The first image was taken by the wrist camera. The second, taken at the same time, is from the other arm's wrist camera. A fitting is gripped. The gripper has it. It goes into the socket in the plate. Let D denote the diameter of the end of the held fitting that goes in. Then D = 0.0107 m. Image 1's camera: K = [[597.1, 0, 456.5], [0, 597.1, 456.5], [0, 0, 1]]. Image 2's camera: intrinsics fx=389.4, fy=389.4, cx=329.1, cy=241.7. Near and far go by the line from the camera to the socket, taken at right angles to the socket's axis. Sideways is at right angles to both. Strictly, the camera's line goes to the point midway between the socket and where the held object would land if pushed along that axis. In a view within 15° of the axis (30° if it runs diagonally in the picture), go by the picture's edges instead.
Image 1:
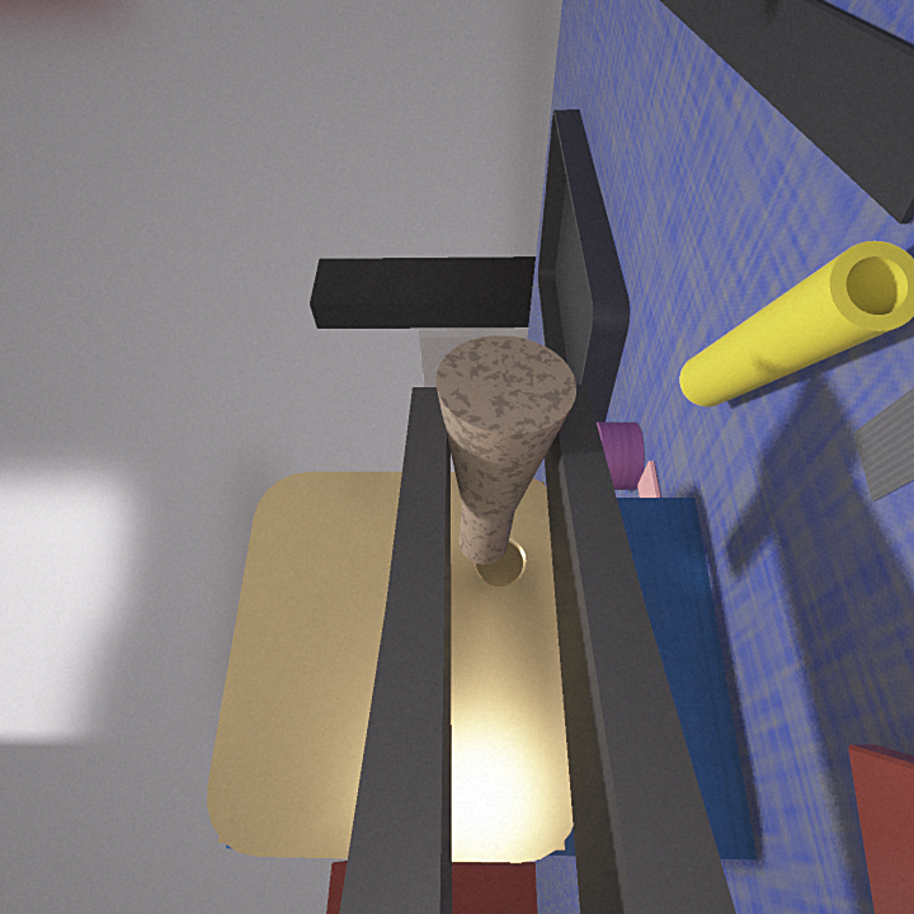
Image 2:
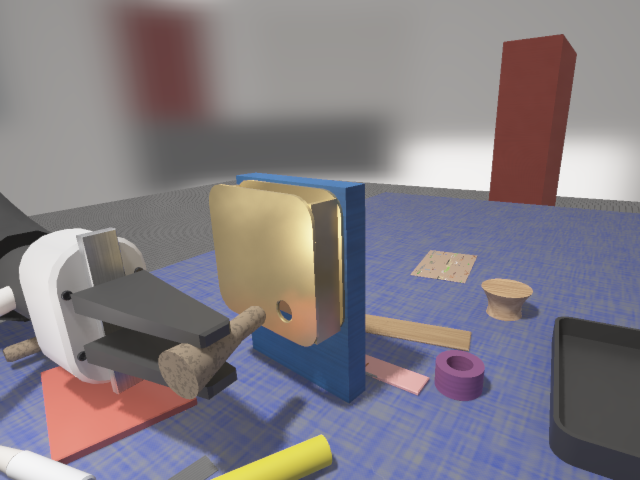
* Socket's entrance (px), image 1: (499, 560)
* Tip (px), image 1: (482, 547)
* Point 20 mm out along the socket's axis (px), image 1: (503, 534)
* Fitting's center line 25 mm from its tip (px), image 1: (492, 480)
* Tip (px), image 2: (259, 313)
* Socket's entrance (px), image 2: (283, 311)
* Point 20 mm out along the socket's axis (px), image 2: (253, 326)
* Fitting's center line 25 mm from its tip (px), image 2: (224, 340)
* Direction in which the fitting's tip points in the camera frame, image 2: [0.48, -0.33, 0.81]
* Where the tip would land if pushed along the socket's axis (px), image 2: (281, 303)
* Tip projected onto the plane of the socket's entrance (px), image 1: (481, 565)

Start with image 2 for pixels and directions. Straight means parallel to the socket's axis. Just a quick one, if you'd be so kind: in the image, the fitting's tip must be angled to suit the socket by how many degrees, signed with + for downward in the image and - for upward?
+10.1°

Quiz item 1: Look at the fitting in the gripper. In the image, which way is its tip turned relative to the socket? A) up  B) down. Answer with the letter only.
A

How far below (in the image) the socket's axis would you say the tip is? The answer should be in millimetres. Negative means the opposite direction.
-4

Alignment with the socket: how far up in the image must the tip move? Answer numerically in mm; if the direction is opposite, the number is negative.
-4

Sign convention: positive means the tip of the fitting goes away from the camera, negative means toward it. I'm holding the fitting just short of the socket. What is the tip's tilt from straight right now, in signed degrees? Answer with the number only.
9.3

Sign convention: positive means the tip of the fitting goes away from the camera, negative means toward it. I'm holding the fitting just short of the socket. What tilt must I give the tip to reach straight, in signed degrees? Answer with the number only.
-9.3

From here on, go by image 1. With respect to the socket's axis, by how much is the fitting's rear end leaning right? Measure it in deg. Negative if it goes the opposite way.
2.4

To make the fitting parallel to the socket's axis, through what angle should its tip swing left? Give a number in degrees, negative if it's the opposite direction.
-2.4
